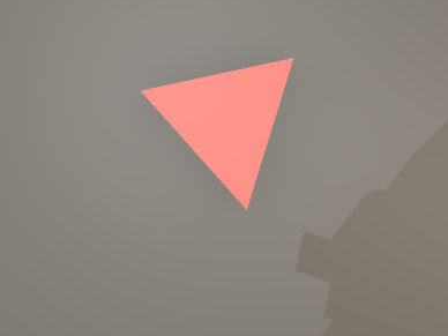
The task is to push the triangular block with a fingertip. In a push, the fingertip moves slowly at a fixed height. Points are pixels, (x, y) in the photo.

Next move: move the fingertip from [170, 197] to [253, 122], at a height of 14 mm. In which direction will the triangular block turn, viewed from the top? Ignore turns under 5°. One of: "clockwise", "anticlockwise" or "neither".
anticlockwise
